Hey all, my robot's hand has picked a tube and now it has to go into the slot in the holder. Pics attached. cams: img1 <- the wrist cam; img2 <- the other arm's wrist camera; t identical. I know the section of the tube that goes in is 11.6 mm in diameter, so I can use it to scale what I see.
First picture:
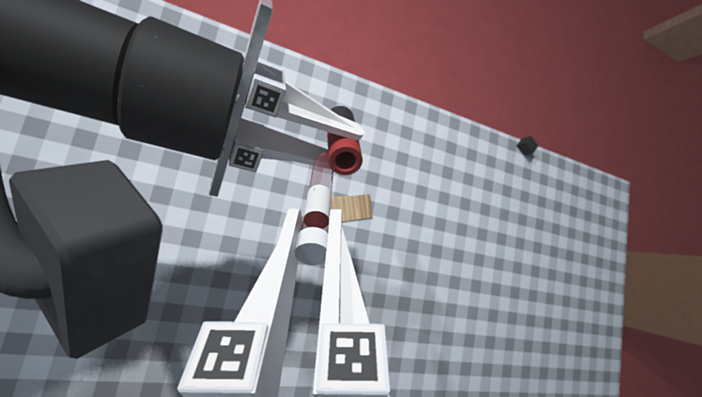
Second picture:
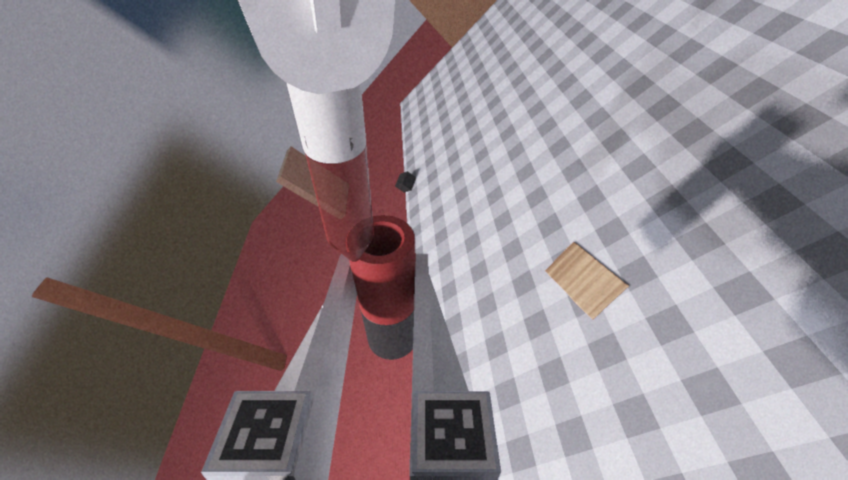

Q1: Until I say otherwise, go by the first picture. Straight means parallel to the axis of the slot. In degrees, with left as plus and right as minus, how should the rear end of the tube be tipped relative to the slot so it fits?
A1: -5°

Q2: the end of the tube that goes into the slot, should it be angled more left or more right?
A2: left

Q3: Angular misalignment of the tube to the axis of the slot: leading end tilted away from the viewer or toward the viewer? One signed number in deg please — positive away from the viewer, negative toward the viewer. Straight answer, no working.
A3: 0

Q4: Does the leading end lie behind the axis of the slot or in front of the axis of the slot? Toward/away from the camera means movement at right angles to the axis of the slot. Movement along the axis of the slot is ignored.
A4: in front

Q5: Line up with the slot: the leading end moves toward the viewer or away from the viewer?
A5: away
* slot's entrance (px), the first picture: (345, 161)
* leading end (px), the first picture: (324, 154)
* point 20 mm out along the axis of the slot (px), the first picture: (348, 179)
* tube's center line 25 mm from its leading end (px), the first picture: (321, 180)
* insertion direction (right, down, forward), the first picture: [-0.08, -0.63, 0.77]
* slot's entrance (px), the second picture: (380, 238)
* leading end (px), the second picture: (354, 257)
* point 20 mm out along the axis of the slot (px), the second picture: (374, 188)
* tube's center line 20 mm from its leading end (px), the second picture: (345, 205)
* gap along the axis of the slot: 10 mm
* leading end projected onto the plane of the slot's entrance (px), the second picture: (359, 280)
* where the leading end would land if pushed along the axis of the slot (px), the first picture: (324, 146)

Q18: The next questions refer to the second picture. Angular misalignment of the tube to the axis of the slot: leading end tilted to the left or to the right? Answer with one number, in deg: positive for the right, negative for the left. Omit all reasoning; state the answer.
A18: -2
